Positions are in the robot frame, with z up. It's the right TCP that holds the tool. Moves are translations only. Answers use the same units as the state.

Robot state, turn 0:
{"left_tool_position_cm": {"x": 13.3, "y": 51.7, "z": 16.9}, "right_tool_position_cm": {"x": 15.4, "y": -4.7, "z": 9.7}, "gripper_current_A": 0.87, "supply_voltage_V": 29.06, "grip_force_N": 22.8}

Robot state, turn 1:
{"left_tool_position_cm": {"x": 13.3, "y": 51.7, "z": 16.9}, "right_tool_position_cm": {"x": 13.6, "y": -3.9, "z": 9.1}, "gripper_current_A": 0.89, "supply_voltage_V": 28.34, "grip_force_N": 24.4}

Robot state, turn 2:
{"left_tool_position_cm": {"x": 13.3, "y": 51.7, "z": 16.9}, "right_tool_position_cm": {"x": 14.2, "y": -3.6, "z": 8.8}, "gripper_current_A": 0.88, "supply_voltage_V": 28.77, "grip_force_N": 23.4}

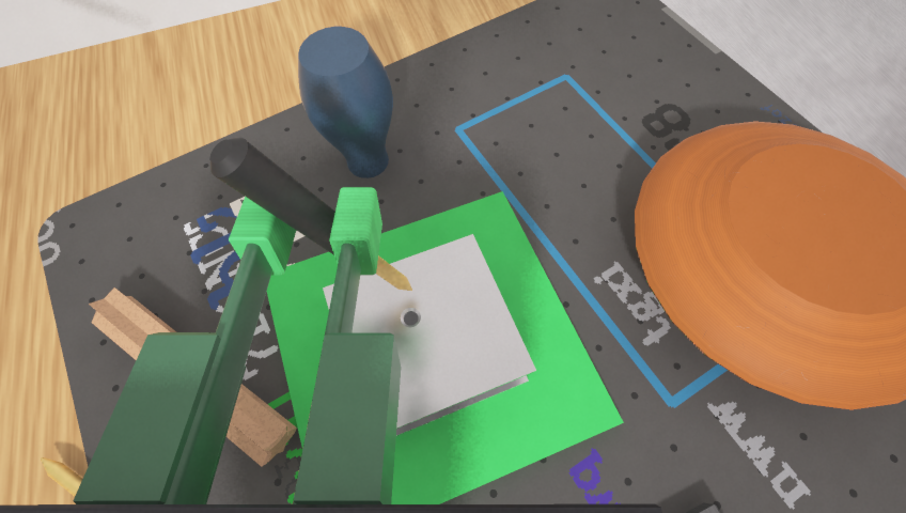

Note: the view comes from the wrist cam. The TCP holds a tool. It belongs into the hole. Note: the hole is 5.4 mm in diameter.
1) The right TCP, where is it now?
{"x": 14.2, "y": -3.6, "z": 8.8}
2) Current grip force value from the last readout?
23.4 N
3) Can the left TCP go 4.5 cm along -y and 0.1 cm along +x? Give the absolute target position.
{"x": 13.4, "y": 47.2, "z": 16.9}
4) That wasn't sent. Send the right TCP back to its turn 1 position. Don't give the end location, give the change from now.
{"x": -0.6, "y": -0.3, "z": 0.3}
